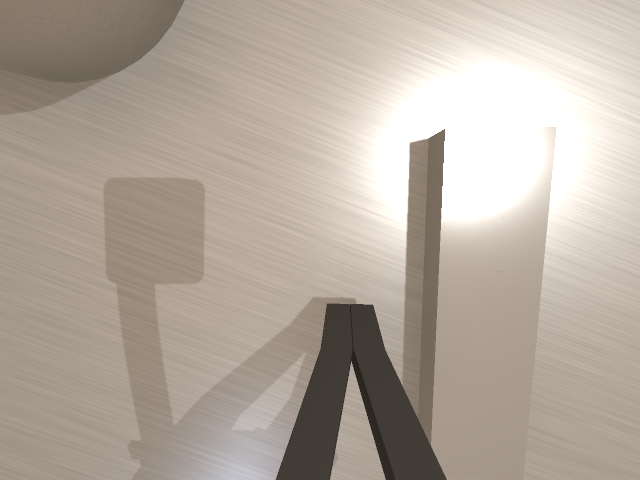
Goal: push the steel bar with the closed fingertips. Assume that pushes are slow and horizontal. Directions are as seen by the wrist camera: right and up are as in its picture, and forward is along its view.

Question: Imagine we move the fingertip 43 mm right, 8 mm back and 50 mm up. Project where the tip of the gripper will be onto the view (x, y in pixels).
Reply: (462, 187)

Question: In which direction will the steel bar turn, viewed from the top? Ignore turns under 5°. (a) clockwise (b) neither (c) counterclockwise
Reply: a

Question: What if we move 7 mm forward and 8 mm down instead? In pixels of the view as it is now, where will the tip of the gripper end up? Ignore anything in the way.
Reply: (347, 325)

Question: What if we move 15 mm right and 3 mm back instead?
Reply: (386, 313)
